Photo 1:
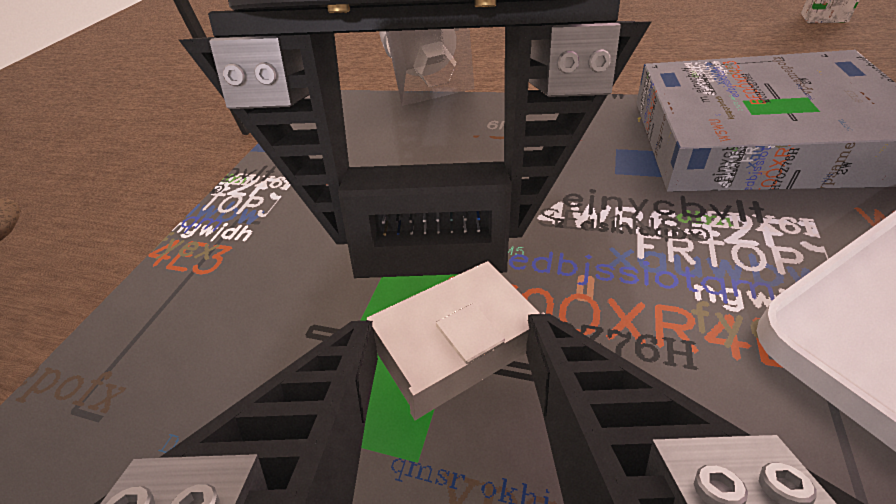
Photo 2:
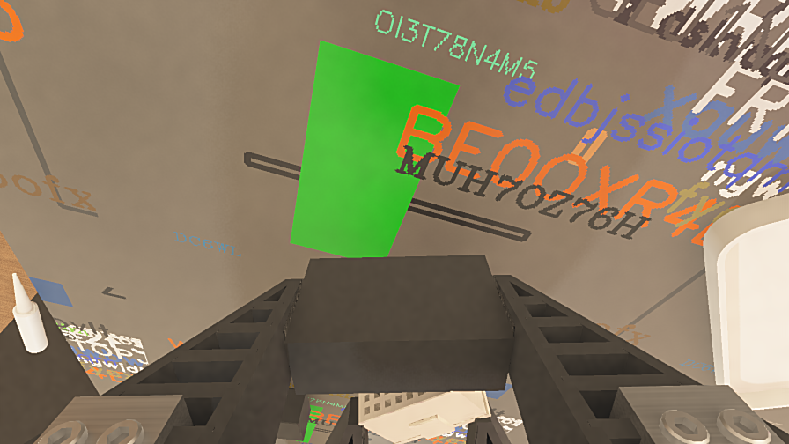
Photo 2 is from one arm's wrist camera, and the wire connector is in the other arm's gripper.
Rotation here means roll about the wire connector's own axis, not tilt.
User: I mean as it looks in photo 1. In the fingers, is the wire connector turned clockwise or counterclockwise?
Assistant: clockwise
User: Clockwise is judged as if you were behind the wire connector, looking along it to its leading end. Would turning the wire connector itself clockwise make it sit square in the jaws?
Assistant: no
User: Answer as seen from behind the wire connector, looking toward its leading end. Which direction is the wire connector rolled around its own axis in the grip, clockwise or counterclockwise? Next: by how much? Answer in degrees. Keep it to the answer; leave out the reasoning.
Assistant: clockwise, 3.6°
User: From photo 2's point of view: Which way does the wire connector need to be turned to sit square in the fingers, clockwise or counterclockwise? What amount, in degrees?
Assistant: clockwise, 3.6°
